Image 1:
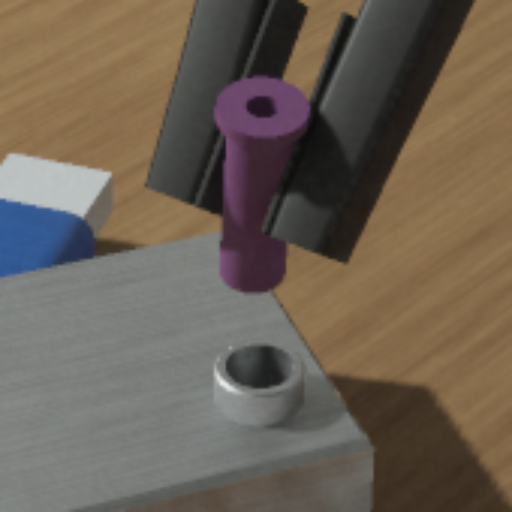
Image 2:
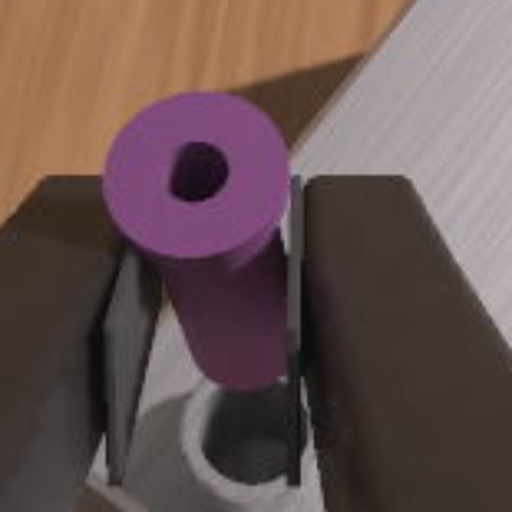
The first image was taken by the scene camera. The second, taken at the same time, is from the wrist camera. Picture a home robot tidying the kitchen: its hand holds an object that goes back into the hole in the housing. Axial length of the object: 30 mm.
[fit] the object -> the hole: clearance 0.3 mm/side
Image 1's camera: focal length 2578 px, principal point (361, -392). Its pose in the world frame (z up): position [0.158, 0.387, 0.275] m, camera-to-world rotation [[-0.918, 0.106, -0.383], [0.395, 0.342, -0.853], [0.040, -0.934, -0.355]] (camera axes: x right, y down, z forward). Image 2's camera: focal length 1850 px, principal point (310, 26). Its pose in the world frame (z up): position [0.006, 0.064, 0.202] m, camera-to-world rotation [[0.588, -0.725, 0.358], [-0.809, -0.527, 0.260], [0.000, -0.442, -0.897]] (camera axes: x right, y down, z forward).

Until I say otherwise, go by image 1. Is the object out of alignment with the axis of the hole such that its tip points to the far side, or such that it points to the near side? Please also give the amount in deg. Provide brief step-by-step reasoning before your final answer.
If it were straight, the object would be seen about 55° from end-on
It's seen about 47° from end-on
Its back end leans 55 - 47 = 8° to the near side, so its tip points to the far side
Answer: 8 degrees to the far side
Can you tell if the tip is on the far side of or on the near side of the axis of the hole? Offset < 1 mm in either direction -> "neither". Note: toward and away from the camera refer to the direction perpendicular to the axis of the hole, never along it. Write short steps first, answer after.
Image 1: tip at (252, 270), hole at (259, 366)
Image 2: tip at (246, 335), hole at (253, 428)
Let g be the gap along the axis, d the offset away from image 1's camera, and s the offset to the right in image 1
s ≈ -1.5 mm
In image 1 it looks 13.4 mm out along the axis: 0.8 g + 0.61 d = 13.4
In image 2 it looks 7.6 mm out along the axis: 0.24 g - 0.88 d - 0.41 s = 7.6
Solving: g = 18.9 mm, d = -2.8 mm
Answer: Near side
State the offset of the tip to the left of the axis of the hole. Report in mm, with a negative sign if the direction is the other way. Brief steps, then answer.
Tip at (252, 270), hole at (259, 366)
Gap along the axis ≈ 18.9 mm
Pushed straight in, it lands at (249, 377)
Its miss has a component of 10.4 px left
Scale that way ≈ 6.74 px/mm
Offset = 10.4 / 6.74 = 1.5 mm
Answer: 1.5
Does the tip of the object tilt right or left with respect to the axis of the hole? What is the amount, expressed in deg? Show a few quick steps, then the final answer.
Tip at (252, 270)
30 mm back along its center line: (263, 107)
If it were straight, that would be at (257, 91)
The difference has a component of 5.7 px right
At about 7.12 px/mm, that's 5.7 / 7.12 = 0.8 mm
Its back end leans asin(0.8 / 30) = 2° that way, so its tip points left
Answer: 2 degrees left
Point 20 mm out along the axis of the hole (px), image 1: (263, 252)
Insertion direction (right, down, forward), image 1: [-0.04, 0.93, 0.36]
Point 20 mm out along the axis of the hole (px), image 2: (246, 368)
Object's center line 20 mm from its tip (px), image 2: (214, 233)
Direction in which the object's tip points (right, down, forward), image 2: [0.09, 0.52, 0.85]
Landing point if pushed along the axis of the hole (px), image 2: (252, 395)
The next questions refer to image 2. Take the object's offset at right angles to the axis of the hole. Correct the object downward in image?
Yes
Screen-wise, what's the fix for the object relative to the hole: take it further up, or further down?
Take it further down on the screen.
